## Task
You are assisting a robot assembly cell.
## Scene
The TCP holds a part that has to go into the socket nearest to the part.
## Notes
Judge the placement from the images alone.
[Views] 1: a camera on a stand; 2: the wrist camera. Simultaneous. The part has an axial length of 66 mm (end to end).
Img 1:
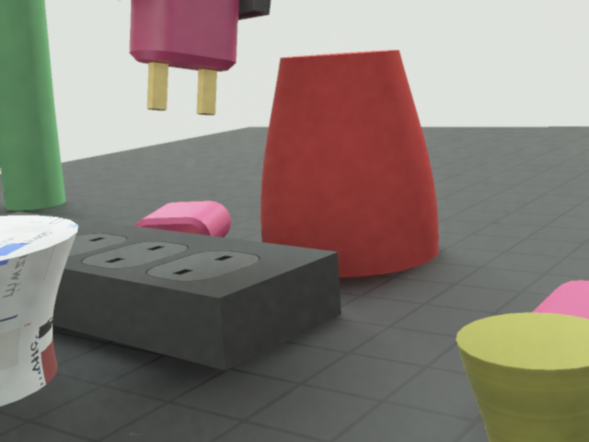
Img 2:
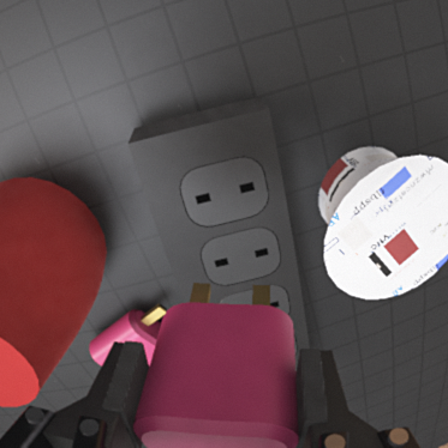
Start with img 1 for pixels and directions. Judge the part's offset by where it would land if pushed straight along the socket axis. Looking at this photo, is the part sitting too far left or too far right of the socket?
It's sitting too far left.

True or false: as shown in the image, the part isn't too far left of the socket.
False

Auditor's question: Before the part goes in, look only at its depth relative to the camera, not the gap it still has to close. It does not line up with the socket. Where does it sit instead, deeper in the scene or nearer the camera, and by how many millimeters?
Deeper in the scene, 11.4 mm

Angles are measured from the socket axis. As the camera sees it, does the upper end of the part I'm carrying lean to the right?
Yes

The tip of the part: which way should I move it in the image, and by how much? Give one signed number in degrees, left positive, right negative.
-7°

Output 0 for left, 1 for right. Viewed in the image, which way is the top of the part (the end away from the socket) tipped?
1

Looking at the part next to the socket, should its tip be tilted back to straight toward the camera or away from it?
Its tip should be tilted back away from the camera.
